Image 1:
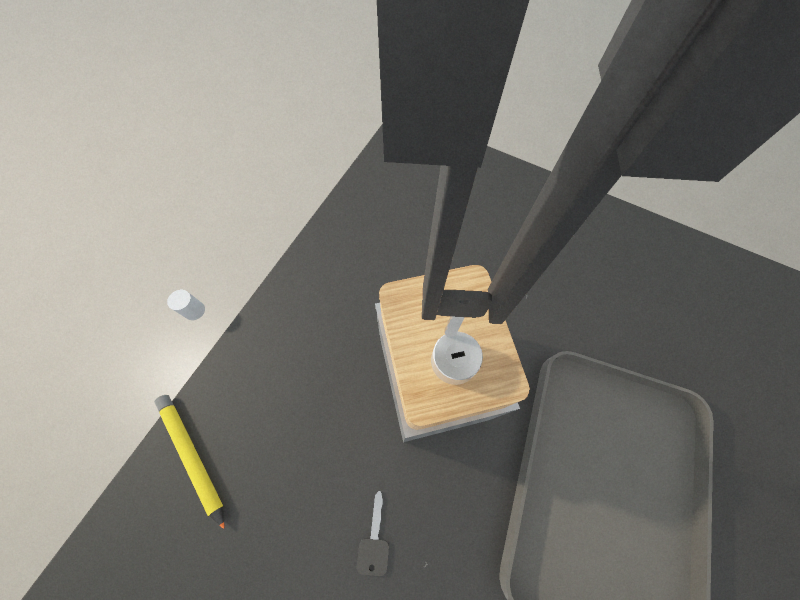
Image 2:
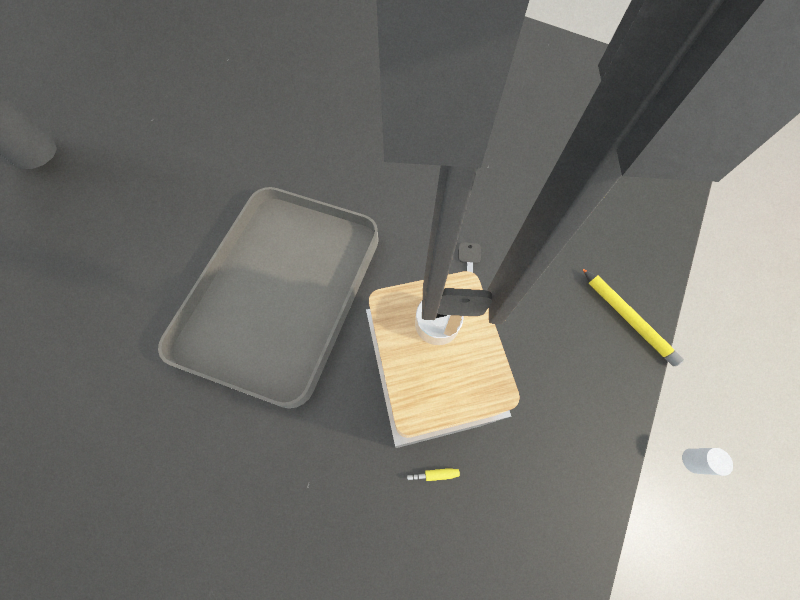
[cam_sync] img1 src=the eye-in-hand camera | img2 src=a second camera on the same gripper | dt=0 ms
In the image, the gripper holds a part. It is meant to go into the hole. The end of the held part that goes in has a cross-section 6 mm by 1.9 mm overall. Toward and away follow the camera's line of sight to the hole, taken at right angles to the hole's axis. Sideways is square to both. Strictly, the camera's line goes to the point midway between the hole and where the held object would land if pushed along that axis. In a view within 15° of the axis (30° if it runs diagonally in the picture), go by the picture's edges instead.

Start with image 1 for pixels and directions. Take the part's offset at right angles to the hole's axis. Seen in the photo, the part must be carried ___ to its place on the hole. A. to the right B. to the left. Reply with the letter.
A

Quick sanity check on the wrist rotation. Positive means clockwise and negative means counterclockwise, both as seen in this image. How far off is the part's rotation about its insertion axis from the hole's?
17°

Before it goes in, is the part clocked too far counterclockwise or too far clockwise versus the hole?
clockwise

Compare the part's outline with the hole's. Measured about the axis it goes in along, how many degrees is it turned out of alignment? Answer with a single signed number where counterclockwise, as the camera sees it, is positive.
-17 degrees

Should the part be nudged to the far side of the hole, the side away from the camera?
No

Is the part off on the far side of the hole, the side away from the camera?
Yes
